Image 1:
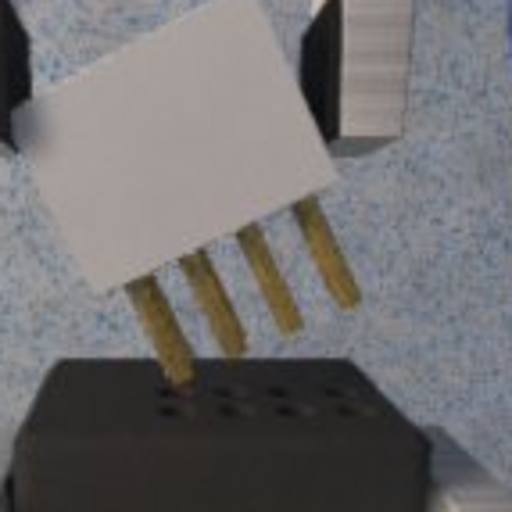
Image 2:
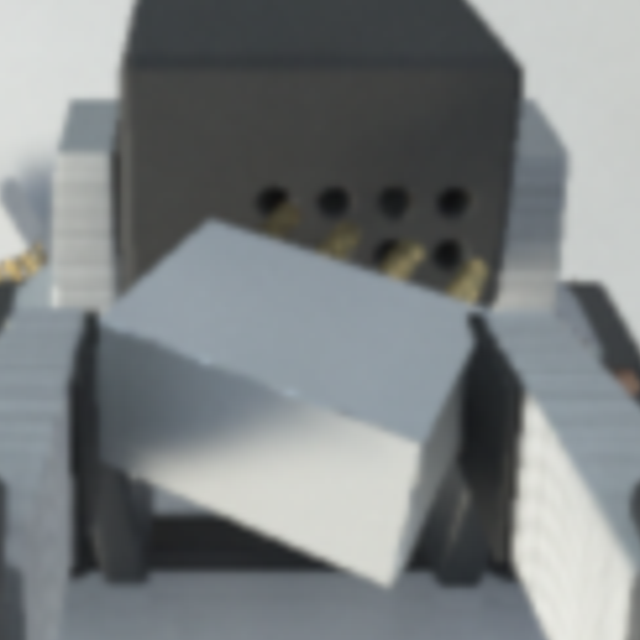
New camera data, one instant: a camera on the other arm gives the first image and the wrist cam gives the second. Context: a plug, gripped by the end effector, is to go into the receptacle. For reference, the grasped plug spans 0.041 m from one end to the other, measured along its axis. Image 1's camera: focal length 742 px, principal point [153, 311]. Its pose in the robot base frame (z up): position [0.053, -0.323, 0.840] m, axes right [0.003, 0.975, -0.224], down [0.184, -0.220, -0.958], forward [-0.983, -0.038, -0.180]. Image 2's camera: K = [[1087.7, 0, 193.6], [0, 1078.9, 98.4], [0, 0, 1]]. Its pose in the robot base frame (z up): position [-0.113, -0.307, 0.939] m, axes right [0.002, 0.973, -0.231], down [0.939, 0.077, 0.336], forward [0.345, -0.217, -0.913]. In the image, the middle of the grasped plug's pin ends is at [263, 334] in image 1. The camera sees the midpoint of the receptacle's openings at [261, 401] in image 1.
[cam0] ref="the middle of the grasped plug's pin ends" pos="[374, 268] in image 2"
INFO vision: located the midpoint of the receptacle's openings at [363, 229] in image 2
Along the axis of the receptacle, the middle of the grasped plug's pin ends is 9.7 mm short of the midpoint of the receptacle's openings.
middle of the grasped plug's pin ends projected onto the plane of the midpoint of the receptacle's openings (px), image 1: [261, 402]
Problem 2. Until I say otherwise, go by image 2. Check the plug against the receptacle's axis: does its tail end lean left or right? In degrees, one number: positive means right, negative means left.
-24.7
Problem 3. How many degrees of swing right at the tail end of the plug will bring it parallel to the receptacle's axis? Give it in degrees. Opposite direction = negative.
24.7
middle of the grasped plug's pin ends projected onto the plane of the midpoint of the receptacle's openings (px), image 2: [363, 232]
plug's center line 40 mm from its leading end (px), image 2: [242, 447]
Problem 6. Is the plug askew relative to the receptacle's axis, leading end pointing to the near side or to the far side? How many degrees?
far side, 10.2°
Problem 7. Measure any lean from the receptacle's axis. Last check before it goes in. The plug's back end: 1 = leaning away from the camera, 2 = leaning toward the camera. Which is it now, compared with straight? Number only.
2
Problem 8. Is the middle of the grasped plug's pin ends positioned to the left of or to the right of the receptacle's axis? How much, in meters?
left, 0.0002 m
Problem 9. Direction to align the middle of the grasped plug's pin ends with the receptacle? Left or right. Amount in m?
right, 0.0002 m
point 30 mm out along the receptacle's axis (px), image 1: [268, 183]
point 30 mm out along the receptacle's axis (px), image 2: [402, 359]
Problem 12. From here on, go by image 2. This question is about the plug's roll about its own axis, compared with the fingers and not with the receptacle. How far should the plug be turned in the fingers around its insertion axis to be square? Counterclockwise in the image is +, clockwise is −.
5.9°
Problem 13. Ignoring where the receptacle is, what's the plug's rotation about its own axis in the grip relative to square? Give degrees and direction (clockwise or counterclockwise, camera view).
5.9° clockwise
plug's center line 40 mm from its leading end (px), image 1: [131, 60]
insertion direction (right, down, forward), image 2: [0.01, -0.36, 0.93]
